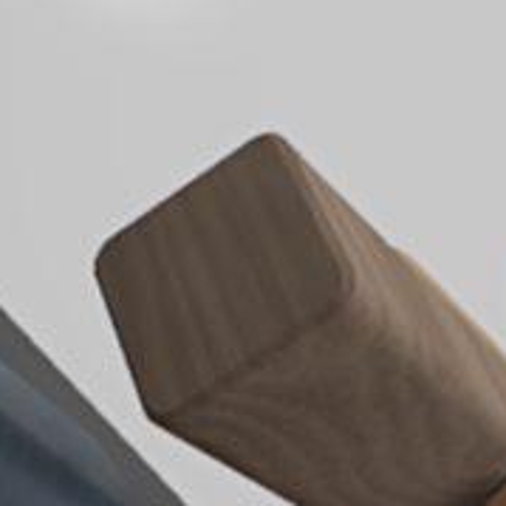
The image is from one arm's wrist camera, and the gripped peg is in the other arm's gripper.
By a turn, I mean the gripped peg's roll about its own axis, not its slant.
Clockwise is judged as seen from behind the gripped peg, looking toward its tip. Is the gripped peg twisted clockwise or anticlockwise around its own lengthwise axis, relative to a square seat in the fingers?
anticlockwise
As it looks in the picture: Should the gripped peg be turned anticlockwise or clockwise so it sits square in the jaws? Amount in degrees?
anticlockwise, 12°
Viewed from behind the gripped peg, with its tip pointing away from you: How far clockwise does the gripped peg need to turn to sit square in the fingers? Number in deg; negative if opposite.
12
